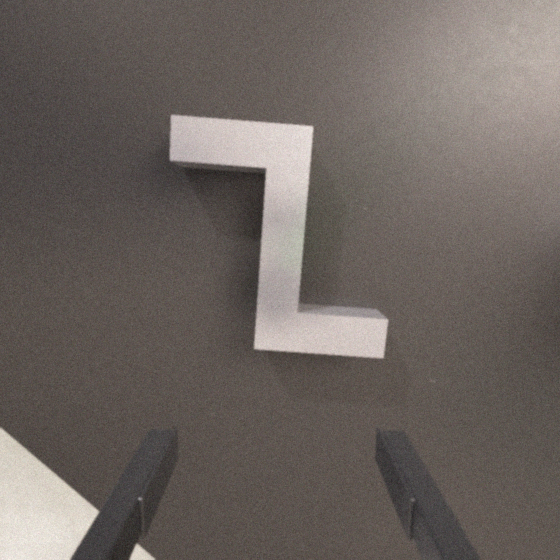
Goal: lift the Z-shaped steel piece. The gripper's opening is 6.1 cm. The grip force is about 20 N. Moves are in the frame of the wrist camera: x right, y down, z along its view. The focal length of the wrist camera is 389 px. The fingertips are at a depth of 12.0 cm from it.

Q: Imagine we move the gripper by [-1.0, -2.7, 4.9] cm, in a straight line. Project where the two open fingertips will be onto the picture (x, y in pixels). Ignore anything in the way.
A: [185, 332] and [325, 333]

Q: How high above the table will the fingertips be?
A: 5.3 cm

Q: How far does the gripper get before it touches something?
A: All the way
